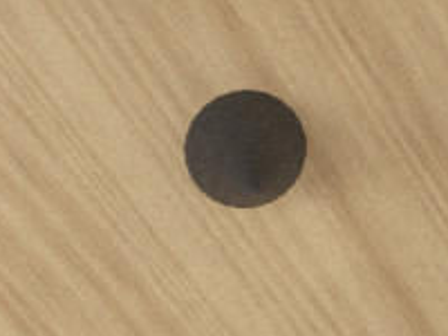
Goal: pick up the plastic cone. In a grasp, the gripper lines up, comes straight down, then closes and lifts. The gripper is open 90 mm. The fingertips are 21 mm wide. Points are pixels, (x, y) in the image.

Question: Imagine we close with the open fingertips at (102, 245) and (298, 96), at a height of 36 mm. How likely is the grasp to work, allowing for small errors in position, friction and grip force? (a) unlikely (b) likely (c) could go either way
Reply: c
